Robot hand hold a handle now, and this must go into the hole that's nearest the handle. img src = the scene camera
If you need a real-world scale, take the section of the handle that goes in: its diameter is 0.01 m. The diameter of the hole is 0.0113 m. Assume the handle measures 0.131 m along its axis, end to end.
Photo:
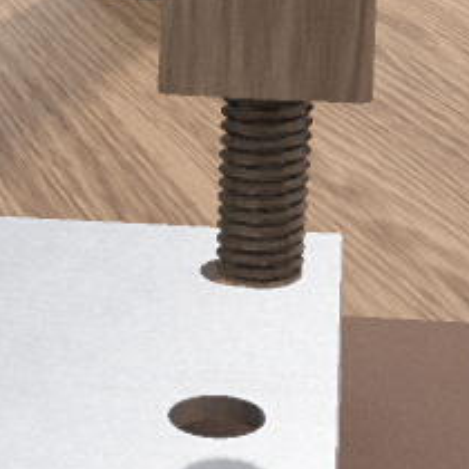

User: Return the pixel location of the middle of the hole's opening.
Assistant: (216, 416)
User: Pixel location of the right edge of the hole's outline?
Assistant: (266, 418)
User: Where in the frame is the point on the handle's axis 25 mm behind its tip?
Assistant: (269, 50)
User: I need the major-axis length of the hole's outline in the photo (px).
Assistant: 98 px
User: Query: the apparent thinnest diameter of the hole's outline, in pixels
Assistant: 43 px
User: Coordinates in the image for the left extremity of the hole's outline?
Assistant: (167, 414)
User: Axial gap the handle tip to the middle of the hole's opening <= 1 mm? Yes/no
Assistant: No
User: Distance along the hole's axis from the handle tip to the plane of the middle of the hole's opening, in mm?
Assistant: 17 mm
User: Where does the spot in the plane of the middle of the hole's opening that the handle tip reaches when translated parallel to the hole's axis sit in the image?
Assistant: (252, 412)
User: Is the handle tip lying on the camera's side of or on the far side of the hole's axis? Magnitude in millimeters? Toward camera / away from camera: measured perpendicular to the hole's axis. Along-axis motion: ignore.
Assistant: Far side, 1 mm
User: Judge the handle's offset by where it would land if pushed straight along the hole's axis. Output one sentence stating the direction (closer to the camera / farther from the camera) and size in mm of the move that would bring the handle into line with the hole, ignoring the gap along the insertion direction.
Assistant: Move it 1 mm closer to the camera.
